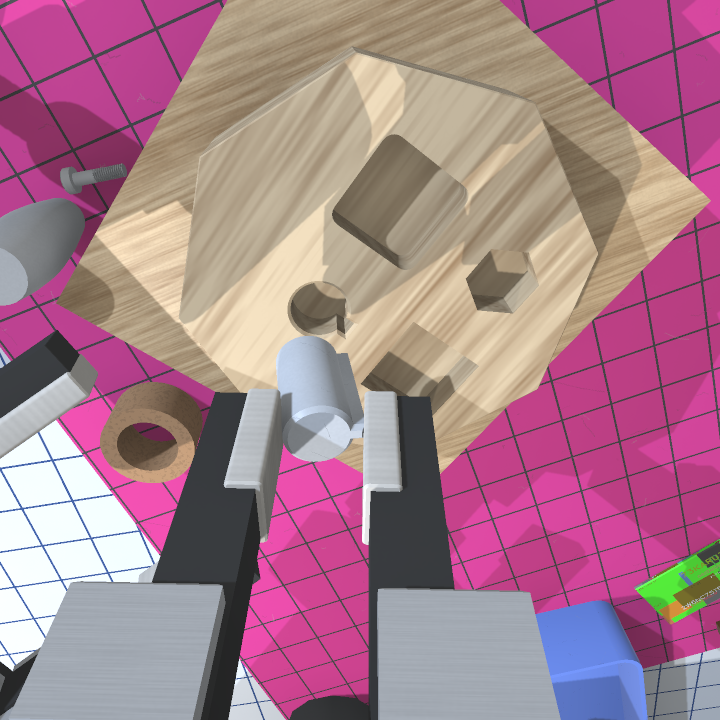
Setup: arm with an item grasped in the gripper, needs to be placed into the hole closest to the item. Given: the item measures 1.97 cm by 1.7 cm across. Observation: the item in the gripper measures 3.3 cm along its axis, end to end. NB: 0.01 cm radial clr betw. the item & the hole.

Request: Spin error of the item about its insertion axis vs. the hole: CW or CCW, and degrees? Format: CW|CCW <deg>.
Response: CCW 36
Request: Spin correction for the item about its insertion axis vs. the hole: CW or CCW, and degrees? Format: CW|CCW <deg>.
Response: CW 36
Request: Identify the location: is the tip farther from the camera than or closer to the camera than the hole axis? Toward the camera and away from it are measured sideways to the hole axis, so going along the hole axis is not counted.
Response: Farther
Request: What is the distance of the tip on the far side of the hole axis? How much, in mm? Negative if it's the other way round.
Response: 5.8
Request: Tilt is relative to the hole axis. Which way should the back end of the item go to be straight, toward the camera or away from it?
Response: Toward the camera, by 4°.
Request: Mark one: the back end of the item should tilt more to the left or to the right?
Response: left
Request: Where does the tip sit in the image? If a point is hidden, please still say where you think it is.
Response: (306, 360)
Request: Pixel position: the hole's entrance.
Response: (319, 310)
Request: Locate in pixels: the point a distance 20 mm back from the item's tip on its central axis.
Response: (313, 403)
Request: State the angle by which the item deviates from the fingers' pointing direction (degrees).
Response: 10
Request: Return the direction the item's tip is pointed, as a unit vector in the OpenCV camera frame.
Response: [-0.16, -0.55, 0.82]
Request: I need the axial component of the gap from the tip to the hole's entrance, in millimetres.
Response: 20.3
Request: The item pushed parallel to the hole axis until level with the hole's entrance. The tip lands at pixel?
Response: (307, 327)
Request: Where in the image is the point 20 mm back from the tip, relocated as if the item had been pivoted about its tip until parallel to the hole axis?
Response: (304, 399)
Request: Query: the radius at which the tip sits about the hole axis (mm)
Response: 6.6
